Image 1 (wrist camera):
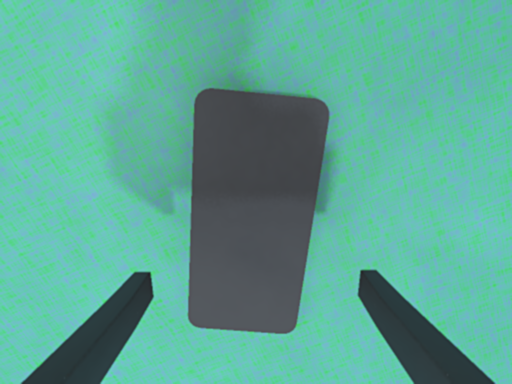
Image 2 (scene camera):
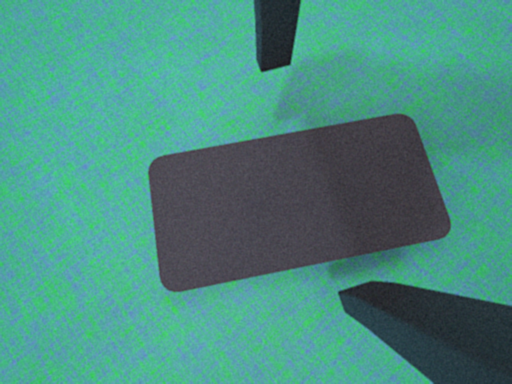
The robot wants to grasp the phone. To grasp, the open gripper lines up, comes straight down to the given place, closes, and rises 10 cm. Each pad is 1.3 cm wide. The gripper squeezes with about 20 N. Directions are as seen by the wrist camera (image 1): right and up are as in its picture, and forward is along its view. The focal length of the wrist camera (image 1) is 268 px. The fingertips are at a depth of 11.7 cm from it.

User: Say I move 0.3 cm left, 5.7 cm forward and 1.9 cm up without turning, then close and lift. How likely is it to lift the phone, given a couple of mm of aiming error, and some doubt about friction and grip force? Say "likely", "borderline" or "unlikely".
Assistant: borderline

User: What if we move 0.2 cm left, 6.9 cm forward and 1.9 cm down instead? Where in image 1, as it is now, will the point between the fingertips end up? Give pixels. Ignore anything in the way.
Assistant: [253, 276]

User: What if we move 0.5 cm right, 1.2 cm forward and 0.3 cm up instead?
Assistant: [265, 269]

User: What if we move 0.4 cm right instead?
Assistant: [264, 284]

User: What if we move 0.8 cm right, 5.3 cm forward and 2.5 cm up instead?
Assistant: [268, 216]

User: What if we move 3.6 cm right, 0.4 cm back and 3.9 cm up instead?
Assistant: [341, 194]

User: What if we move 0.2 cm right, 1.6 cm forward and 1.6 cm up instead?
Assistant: [259, 239]

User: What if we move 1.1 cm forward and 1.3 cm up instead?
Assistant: [255, 248]

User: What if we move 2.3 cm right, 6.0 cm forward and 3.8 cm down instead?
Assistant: [290, 311]
